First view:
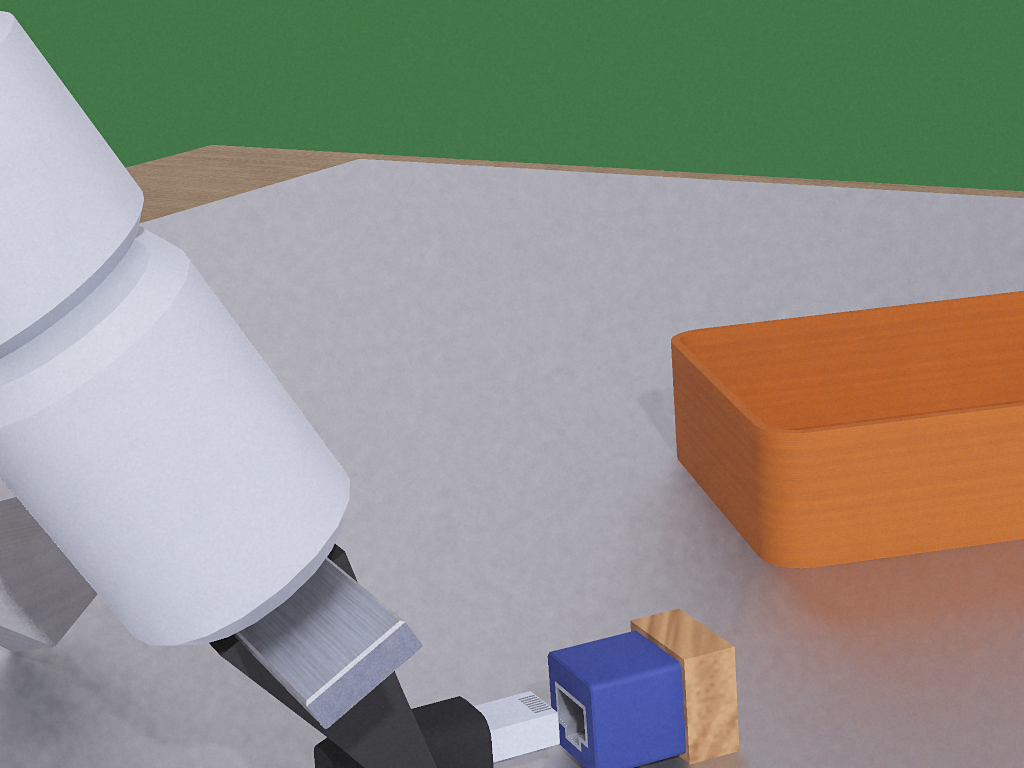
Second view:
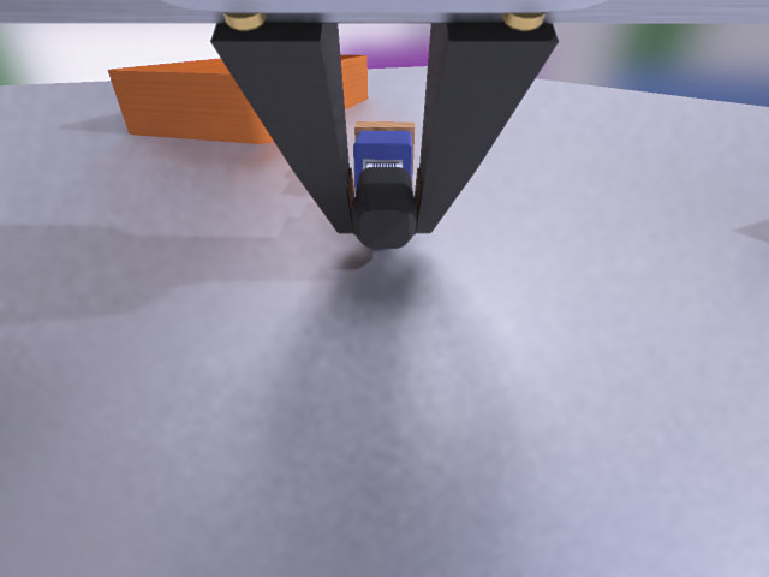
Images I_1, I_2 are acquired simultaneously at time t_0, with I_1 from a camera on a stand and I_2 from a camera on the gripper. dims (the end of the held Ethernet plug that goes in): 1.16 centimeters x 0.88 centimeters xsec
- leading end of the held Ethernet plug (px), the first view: (546, 716)
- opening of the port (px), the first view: (571, 714)
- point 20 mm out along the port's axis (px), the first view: (477, 738)
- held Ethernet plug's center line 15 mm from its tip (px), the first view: (475, 736)
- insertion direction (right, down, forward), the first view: [0.91, -0.18, 0.37]
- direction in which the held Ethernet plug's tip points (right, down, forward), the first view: [0.90, -0.18, 0.40]
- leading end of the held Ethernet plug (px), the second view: (384, 173)
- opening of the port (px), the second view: (382, 172)
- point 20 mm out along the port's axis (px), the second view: (380, 191)
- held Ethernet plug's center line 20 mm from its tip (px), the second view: (384, 193)
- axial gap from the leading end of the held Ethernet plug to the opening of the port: 5.8 mm
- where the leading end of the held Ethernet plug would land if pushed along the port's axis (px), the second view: (385, 168)
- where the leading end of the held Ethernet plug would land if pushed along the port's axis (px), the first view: (572, 709)
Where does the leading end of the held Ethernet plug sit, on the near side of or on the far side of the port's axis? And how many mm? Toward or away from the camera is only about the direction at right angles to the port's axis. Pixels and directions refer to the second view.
near side, 1.4 mm
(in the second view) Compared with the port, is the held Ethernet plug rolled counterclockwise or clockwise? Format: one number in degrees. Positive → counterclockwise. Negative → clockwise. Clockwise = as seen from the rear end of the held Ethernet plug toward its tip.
0
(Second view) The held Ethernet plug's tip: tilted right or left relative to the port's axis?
left
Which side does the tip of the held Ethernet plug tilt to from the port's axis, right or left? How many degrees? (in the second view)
left, 2 degrees
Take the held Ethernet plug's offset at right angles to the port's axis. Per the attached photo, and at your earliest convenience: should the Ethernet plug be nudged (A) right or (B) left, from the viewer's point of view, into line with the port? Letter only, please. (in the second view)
B
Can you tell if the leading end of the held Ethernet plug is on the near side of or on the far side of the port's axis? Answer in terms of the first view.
near side
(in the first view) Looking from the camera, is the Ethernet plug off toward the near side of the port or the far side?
Near side
